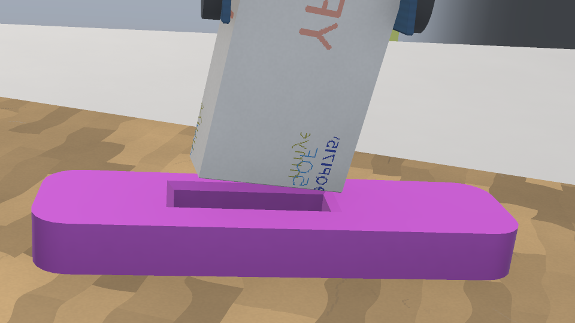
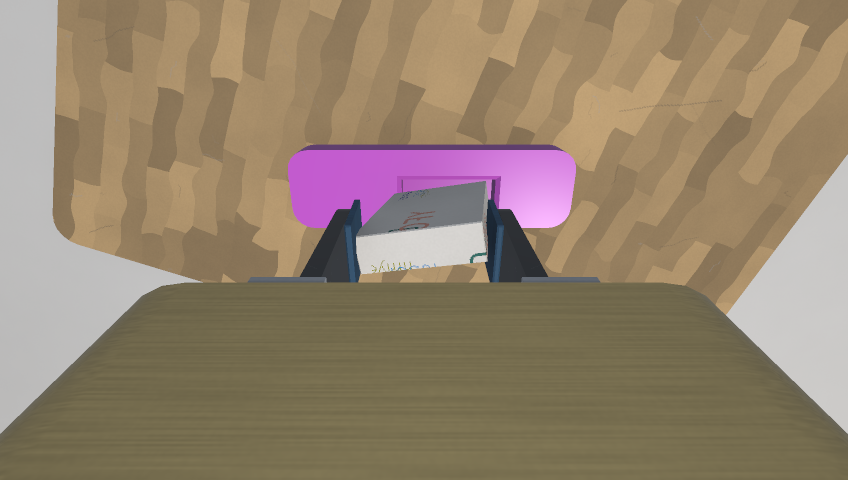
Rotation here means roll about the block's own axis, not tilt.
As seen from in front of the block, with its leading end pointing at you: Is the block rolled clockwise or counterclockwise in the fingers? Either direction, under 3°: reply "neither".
clockwise

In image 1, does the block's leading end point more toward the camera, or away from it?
away
